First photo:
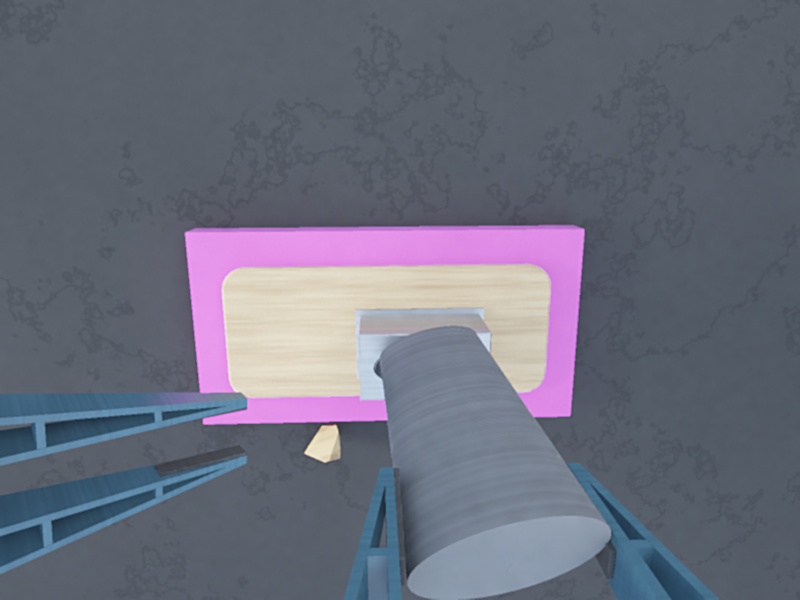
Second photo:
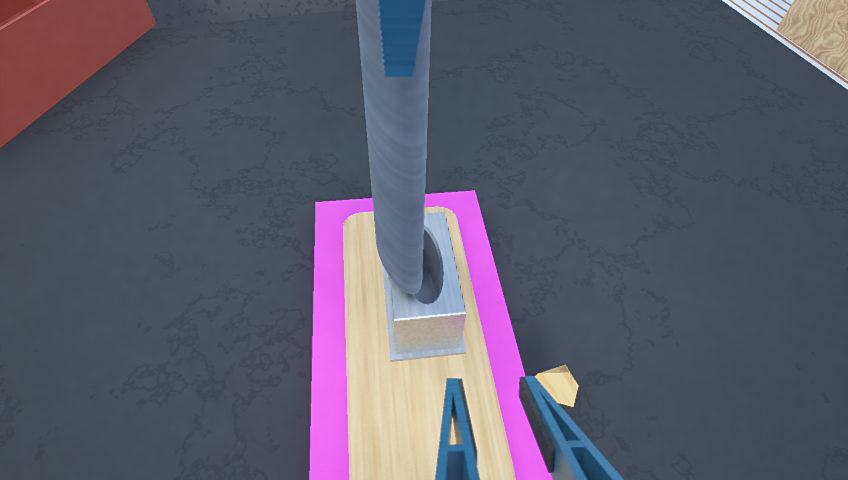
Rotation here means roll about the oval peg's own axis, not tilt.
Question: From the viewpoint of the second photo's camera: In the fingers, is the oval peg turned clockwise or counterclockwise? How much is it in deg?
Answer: 14° counterclockwise
